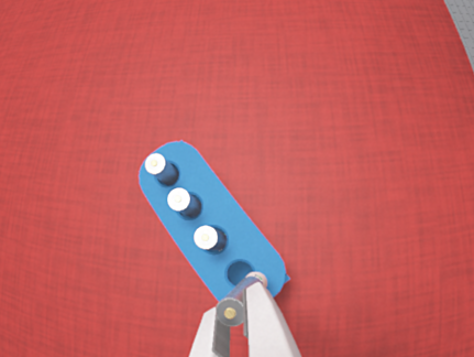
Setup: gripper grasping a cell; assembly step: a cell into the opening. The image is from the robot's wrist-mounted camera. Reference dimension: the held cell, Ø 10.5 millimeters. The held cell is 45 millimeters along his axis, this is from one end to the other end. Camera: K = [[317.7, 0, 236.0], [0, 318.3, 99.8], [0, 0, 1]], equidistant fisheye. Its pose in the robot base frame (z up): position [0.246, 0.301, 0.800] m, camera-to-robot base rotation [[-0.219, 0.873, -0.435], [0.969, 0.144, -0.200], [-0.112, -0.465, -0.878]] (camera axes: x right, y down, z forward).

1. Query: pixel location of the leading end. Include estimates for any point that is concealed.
(255, 282)
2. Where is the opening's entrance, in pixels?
(240, 274)
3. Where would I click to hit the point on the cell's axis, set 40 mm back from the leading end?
(233, 309)
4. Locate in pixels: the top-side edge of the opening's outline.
(240, 261)
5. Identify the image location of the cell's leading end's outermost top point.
(255, 272)
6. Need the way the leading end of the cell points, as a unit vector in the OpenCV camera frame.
[0.24, 0.31, 0.92]
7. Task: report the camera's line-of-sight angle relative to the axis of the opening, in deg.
7 degrees
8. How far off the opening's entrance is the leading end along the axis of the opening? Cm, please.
Can't tell exactly when looking along the axis: probably 0.70 to 2.40 cm. A look from the side would help.
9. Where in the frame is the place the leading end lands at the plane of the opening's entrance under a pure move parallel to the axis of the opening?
(257, 280)
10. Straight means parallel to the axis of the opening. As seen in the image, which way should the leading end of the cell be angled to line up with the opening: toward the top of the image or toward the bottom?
bottom
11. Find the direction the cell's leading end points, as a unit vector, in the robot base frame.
[-0.18, 0.10, -0.98]
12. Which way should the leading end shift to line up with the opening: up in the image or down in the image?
Up
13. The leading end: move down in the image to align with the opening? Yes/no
No
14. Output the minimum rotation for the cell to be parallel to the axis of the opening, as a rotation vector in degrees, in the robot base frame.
[-5, -10, 0]
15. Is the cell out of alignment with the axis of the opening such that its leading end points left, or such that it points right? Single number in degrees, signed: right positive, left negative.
8
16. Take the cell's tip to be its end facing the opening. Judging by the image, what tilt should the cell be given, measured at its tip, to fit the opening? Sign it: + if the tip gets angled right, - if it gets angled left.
-8°
